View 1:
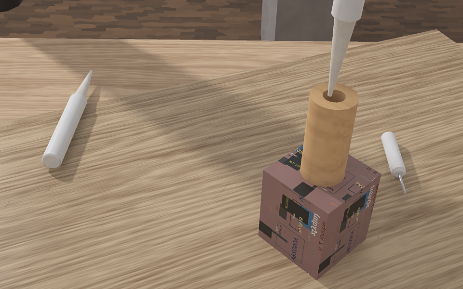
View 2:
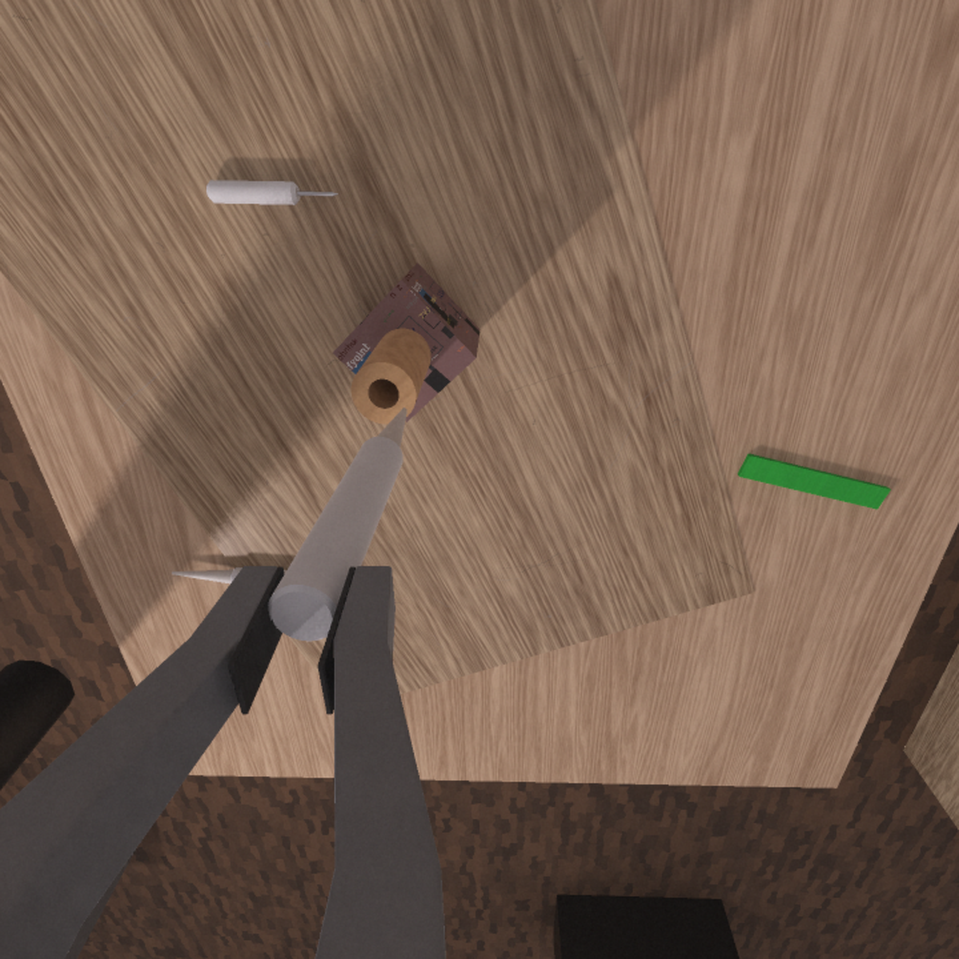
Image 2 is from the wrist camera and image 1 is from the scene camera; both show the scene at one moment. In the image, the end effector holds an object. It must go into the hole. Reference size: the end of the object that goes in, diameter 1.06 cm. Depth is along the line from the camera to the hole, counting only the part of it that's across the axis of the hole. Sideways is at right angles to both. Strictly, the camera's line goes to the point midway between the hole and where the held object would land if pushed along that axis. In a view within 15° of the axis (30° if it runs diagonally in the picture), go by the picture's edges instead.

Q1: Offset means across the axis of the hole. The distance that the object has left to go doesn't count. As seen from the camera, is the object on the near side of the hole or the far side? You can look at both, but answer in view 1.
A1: near

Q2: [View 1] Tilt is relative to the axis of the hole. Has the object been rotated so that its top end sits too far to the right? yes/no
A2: yes

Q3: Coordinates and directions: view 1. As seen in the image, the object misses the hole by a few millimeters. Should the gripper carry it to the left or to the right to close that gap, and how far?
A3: To the right, 2 mm

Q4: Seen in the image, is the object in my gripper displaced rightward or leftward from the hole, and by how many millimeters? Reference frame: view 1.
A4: Leftward, 2 mm
